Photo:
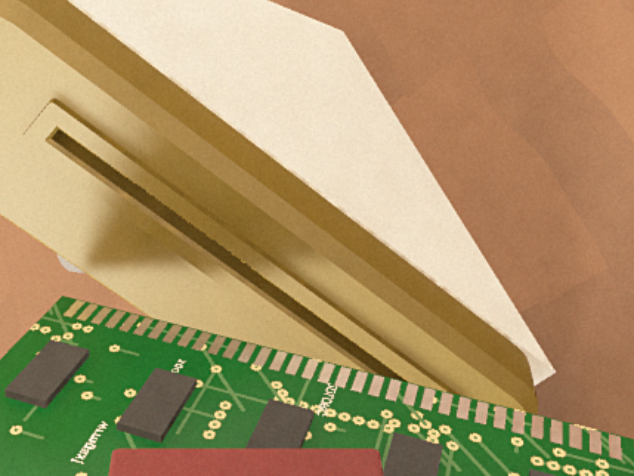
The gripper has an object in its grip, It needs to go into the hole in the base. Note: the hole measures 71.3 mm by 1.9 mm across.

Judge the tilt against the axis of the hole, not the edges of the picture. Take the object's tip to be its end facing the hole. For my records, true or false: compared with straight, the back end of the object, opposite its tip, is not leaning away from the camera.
True
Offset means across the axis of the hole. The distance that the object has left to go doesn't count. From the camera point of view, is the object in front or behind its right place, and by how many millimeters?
Behind, 0.8 mm
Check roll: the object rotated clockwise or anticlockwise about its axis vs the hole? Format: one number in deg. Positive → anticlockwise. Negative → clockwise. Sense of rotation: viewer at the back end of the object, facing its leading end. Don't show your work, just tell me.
+39
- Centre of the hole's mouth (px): [274, 294]
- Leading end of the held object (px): [319, 364]
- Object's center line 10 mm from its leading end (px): [295, 418]
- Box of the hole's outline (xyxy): [56, 135, 464, 431]
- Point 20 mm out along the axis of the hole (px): [256, 412]
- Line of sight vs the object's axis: 40°
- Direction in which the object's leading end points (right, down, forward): [0.34, -0.36, 0.87]
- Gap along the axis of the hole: 10.6 mm
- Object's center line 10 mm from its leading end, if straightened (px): [314, 430]
